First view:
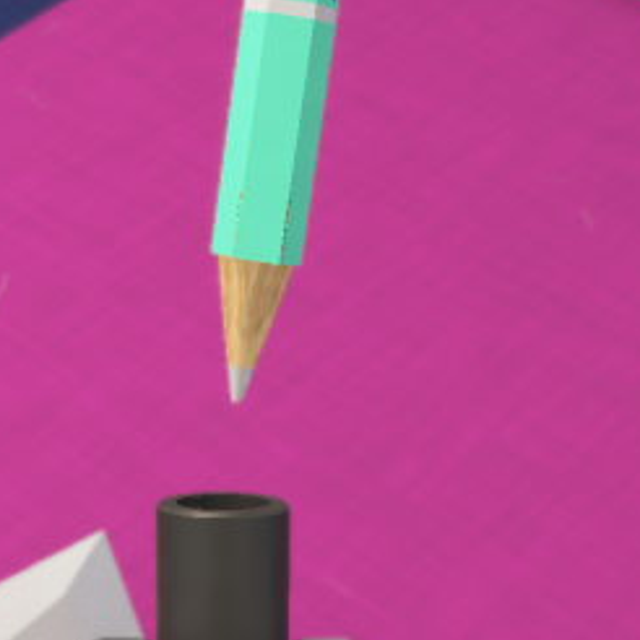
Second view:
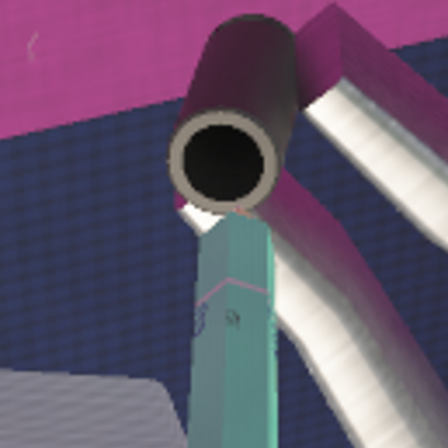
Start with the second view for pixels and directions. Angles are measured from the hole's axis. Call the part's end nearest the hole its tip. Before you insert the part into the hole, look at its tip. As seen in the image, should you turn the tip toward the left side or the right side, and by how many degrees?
The right side, 4 degrees
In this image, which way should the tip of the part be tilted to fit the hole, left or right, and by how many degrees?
Right, 4 degrees
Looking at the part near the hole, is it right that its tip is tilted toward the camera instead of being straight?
No
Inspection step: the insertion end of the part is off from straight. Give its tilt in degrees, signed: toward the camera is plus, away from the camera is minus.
-6°
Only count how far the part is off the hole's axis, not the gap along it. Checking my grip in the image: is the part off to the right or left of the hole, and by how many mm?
Right, 2.8 mm
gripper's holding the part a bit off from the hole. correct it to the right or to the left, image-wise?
to the left
